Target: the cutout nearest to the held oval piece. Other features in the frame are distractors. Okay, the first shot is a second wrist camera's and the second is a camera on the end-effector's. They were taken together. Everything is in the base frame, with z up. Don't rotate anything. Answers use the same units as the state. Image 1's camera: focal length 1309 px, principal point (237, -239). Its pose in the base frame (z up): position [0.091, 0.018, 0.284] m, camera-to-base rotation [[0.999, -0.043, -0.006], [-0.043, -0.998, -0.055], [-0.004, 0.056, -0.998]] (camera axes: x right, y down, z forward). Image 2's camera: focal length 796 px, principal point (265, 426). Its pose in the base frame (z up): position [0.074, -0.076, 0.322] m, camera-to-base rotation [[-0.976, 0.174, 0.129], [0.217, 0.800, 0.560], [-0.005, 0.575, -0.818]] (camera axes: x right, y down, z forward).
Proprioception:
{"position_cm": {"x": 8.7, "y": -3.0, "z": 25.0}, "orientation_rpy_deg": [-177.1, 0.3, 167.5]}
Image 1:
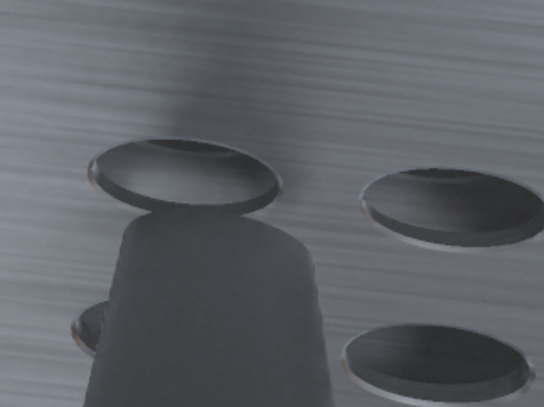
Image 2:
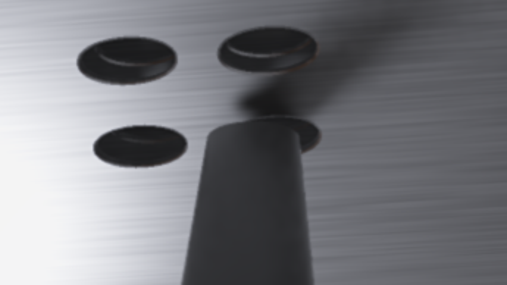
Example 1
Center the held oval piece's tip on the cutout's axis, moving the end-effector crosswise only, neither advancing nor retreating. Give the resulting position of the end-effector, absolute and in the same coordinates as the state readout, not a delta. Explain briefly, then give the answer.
Now at {"x": 8.7, "y": -3.0, "z": 25.0}
Move by {"x": -0.3, "y": 0.3, "z": 0.0}
x: 8.7 - 0.3 = 8.4
y: -3.0 + 0.3 = -2.7
z: 25.0 + 0.0 = 25.0
So: {"x": 8.4, "y": -2.7, "z": 25.0}

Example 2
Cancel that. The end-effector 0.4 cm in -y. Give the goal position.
{"x": 8.7, "y": -3.4, "z": 25.0}
